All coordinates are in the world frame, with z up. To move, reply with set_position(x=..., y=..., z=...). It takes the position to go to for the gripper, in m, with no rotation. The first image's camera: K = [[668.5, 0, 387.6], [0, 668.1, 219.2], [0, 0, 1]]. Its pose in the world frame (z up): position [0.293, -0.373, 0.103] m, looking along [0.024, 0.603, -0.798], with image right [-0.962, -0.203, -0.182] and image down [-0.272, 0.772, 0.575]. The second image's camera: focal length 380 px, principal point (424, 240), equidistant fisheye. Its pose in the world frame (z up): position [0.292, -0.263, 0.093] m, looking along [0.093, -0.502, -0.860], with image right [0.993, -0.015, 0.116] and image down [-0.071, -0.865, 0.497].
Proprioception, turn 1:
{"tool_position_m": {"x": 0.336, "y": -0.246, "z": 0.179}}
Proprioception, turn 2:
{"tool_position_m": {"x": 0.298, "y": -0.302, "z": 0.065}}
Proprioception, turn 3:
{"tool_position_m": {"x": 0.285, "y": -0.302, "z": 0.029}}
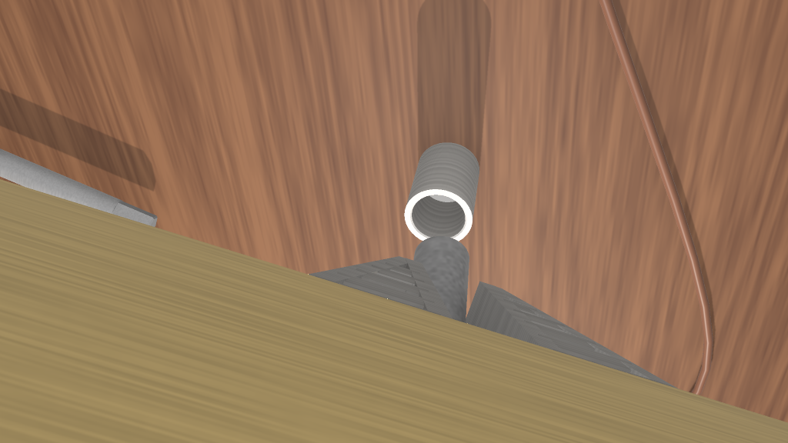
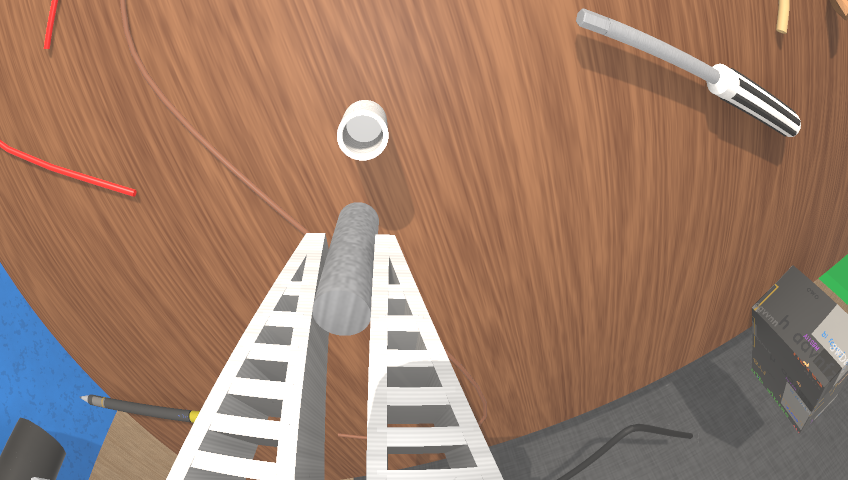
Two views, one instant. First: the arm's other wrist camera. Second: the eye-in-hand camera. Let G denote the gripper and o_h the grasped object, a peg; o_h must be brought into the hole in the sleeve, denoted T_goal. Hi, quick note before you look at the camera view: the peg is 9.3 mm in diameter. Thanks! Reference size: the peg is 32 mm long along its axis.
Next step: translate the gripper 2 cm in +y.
set_position(x=0.285, y=-0.282, z=0.029)
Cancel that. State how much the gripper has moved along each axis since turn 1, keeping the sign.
{"x": -0.051, "y": -0.056, "z": -0.150}
